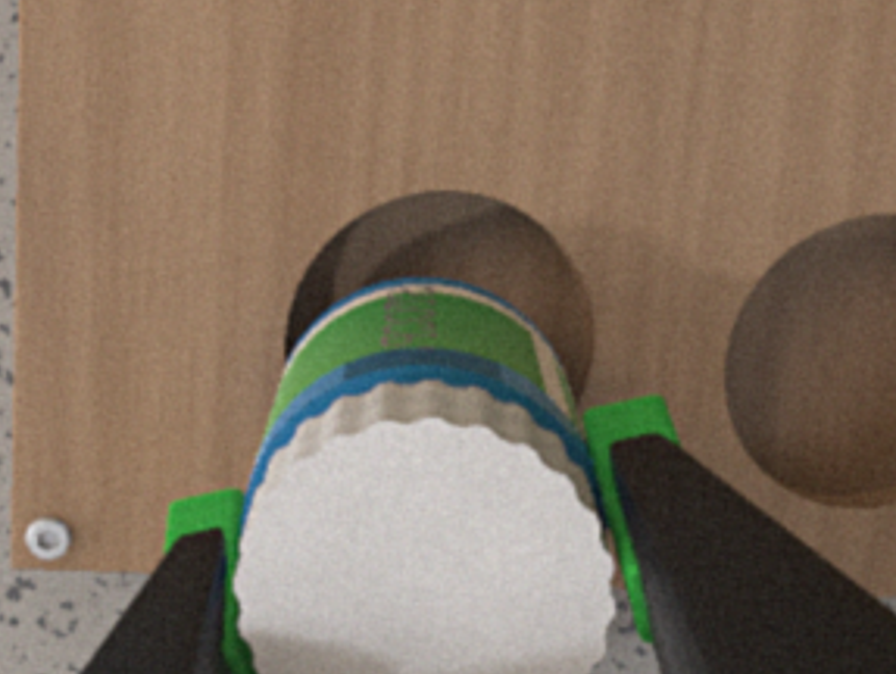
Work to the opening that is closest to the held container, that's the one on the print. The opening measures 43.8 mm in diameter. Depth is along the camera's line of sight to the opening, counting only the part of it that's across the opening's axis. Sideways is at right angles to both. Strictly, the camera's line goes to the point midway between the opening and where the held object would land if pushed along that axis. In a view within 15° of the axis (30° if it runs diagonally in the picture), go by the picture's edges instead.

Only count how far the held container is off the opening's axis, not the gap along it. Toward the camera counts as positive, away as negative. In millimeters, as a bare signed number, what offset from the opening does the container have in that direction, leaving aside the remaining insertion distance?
-5.9
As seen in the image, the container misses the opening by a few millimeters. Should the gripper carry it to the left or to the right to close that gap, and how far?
To the right, 6.8 mm
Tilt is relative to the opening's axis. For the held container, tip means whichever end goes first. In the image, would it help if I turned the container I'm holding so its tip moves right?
No
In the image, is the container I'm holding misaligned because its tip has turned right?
Yes
